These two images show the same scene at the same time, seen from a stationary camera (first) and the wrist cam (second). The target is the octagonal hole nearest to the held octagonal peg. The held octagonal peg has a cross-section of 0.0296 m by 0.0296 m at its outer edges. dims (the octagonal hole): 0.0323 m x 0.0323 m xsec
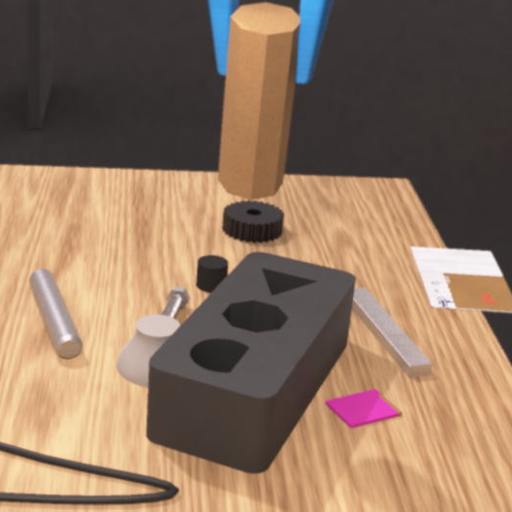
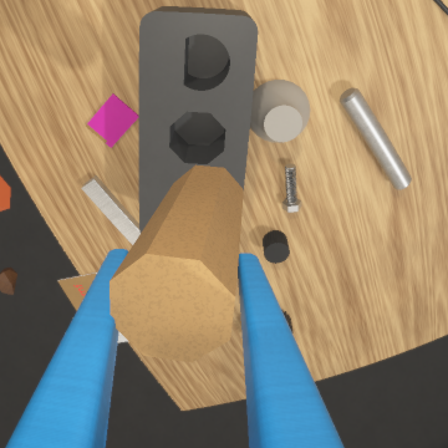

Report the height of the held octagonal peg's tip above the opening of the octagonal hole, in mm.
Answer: 74.7
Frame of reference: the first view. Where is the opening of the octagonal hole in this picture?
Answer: (255, 316)
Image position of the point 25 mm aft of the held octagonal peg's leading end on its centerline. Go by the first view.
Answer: (254, 138)
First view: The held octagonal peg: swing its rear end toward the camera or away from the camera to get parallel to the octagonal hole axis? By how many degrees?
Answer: 12.1° away
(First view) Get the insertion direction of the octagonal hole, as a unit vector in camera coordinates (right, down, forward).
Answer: [-0.03, 0.90, 0.44]
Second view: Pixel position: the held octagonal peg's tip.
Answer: (207, 200)
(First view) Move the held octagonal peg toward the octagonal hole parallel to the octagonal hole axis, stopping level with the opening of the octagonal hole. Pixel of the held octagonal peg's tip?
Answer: (239, 313)
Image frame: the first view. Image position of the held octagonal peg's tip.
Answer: (250, 181)
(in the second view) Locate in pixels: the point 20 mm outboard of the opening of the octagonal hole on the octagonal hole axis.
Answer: (195, 152)
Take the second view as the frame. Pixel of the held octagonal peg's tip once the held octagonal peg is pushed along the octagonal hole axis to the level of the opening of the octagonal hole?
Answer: (211, 136)
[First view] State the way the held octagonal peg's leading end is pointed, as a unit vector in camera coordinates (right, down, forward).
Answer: [-0.02, 0.79, 0.61]
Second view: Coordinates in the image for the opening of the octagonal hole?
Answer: (197, 138)
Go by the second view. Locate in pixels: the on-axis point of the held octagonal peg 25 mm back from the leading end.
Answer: (200, 220)
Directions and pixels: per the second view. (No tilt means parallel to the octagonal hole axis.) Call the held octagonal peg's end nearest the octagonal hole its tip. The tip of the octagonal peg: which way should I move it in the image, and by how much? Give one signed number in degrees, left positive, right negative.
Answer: 5.1°
